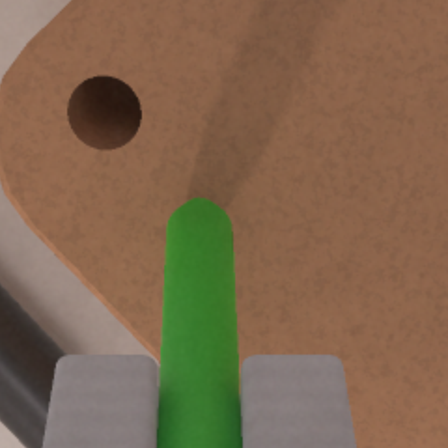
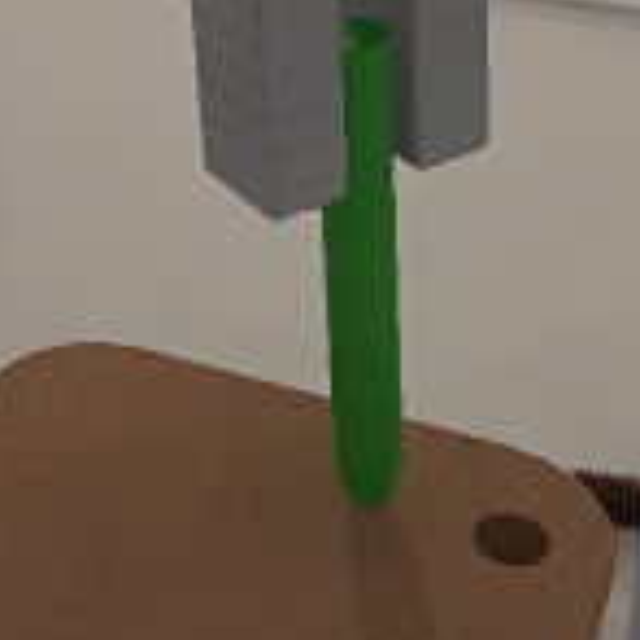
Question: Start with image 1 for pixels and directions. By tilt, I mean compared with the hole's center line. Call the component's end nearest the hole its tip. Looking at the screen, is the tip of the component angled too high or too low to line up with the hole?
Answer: Too high

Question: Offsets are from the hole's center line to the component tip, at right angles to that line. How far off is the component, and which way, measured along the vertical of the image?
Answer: 8.4 mm toward the bottom

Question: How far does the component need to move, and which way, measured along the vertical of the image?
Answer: 8.4 mm toward the top

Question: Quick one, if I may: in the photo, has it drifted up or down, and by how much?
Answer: Down, 8.4 mm

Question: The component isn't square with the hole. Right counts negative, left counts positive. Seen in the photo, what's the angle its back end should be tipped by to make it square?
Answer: 5.3°

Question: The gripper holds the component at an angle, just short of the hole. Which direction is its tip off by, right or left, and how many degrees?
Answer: Left, 5.3 degrees

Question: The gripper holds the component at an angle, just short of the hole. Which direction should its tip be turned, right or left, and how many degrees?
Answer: Right, 5.3 degrees

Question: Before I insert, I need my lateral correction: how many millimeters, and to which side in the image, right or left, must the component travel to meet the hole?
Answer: 8.0 mm, left

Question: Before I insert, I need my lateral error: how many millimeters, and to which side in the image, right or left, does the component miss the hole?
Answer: 8.0 mm, right

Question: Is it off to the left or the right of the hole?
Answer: right
